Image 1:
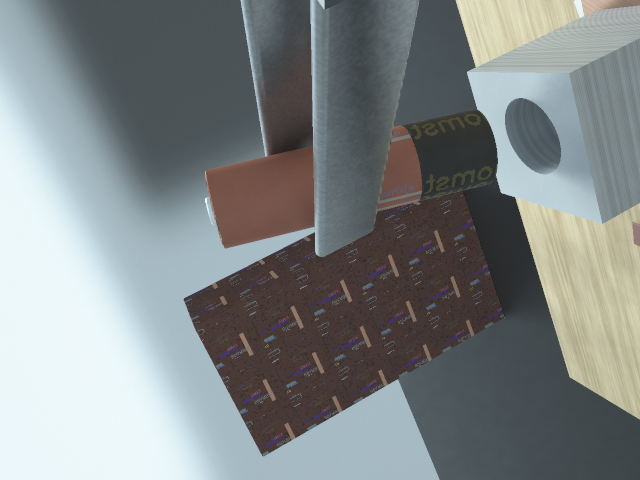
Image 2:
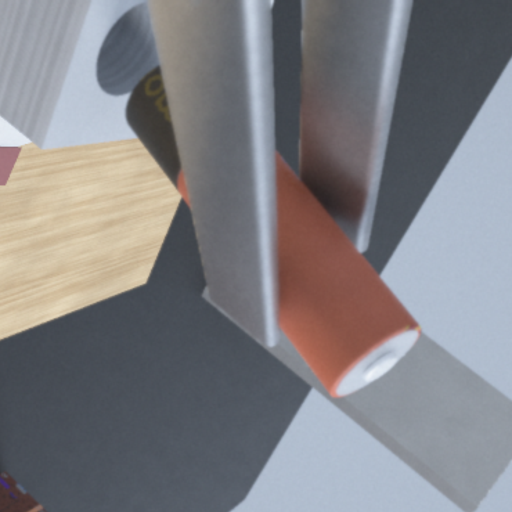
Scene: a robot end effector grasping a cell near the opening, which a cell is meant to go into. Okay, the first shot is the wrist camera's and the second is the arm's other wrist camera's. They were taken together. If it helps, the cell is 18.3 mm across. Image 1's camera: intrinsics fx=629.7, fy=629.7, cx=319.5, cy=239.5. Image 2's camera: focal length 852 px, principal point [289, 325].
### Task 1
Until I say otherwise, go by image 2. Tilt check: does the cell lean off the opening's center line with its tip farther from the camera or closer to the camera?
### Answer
Farther
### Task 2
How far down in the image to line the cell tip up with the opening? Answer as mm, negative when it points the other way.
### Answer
-3.2
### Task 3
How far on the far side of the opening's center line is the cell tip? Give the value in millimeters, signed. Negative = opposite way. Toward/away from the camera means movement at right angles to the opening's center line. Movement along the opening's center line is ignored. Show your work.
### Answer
Image 2: tip at [167, 95], opening at [135, 50]
Image 1: tip at [481, 146], opening at [531, 136]
Let g be the gap along the axis, d the offset away from image 2's camera, and s the offset downward in image 2
s ≈ 3.2 mm
In image 2 it looks 9.2 mm out along the axis: 0.83 g + 0.56 d - 0.01 s = 9.2
In image 1 it looks -3.4 mm across the axis (down is positive): 0.71 d - 0.71 s = -3.4
Solving: g = 12.2 mm, d = -1.6 mm
Answer: -1.6
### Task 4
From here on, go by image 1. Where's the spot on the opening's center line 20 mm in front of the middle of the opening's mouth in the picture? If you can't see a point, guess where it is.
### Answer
[462, 172]
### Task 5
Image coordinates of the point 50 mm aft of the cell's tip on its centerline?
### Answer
[278, 194]
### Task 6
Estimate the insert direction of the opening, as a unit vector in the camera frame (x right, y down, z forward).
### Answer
[0.87, -0.45, 0.20]
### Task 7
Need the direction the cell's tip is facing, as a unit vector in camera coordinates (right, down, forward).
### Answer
[0.96, -0.24, 0.11]
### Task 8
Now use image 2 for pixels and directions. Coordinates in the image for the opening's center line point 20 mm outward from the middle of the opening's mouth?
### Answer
[211, 106]
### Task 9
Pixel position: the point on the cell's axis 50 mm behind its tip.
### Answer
[323, 294]
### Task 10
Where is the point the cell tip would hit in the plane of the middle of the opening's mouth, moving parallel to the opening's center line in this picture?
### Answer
[121, 61]
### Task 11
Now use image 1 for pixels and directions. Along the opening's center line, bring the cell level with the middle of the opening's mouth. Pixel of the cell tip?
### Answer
[522, 125]
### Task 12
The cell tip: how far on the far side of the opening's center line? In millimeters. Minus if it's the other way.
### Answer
1.2
